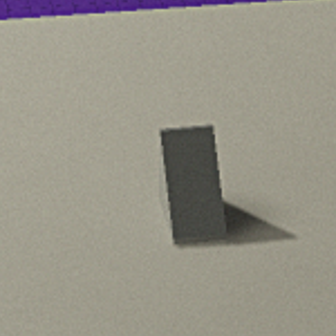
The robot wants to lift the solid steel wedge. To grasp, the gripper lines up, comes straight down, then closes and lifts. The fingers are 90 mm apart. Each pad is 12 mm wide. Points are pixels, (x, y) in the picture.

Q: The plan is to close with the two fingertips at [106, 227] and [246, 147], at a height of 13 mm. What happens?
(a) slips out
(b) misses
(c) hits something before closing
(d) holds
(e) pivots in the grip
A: d
